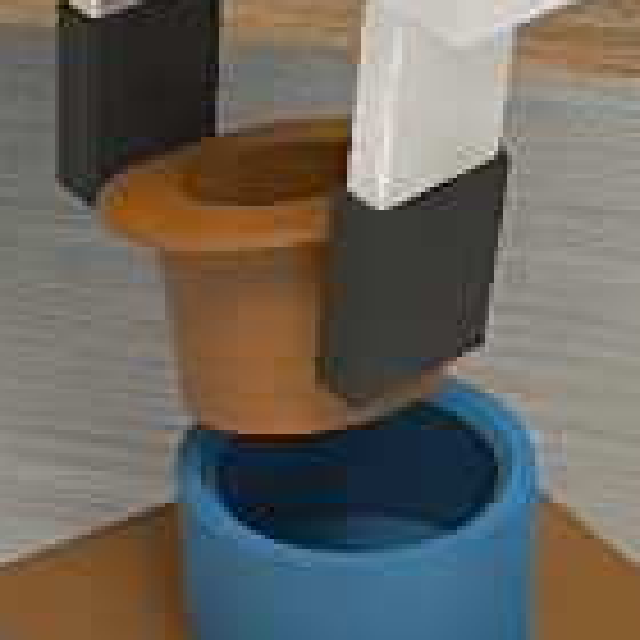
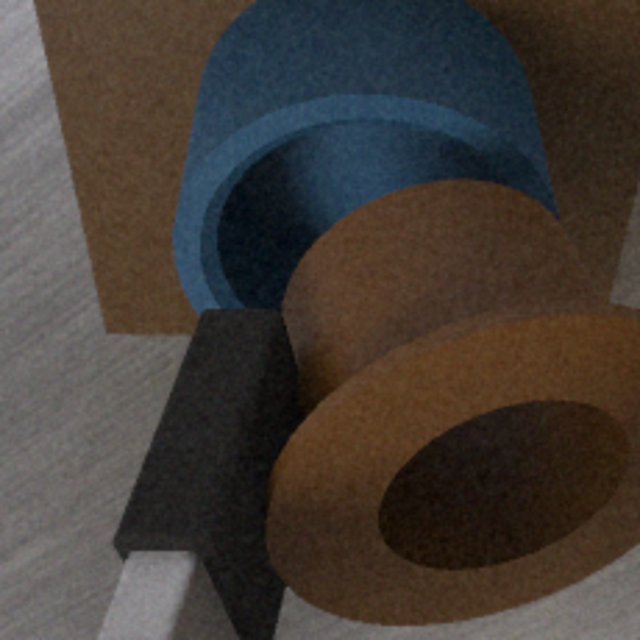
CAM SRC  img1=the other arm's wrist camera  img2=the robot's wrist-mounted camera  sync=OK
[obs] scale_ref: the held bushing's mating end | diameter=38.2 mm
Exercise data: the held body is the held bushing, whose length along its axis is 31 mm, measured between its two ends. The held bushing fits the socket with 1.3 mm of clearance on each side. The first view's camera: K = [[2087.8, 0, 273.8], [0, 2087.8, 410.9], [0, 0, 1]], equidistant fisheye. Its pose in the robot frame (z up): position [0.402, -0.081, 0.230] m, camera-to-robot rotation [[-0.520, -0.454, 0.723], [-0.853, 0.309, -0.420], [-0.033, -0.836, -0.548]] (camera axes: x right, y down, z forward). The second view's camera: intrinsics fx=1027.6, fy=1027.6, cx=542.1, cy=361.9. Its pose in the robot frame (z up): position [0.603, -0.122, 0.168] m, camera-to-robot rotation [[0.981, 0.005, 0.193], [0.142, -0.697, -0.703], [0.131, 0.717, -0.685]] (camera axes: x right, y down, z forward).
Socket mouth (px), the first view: (355, 457)
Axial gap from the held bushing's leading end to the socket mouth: 10.4 mm
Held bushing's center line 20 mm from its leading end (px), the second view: (479, 418)
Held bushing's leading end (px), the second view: (433, 303)
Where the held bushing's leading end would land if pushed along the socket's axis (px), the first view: (315, 438)
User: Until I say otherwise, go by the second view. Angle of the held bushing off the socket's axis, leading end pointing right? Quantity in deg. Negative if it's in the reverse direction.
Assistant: -12
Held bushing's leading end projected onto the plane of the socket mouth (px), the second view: (428, 251)
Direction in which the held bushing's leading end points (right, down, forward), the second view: [-0.33, -0.70, 0.64]
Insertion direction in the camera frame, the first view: [0.03, 0.84, 0.55]
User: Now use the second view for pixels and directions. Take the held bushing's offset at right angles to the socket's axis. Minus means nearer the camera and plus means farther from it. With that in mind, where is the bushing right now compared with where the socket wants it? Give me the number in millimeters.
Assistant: -1.5 mm
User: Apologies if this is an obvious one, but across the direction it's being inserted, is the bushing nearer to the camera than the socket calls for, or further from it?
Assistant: nearer
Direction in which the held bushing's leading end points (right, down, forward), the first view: [0.15, 0.91, 0.39]
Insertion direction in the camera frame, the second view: [-0.13, -0.72, 0.68]
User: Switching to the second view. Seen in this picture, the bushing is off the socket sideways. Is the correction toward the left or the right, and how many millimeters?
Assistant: Toward the left, 7.5 mm
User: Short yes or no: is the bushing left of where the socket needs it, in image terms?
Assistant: No
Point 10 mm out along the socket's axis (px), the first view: (354, 398)
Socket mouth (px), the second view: (373, 261)
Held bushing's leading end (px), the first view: (314, 377)
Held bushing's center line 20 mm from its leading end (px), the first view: (293, 245)
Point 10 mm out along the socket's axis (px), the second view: (375, 312)
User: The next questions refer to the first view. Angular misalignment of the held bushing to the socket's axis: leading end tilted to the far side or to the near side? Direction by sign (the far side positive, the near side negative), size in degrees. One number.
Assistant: -10
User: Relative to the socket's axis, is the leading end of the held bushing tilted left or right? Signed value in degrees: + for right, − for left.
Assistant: 7
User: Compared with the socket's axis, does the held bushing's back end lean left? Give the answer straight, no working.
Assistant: Yes
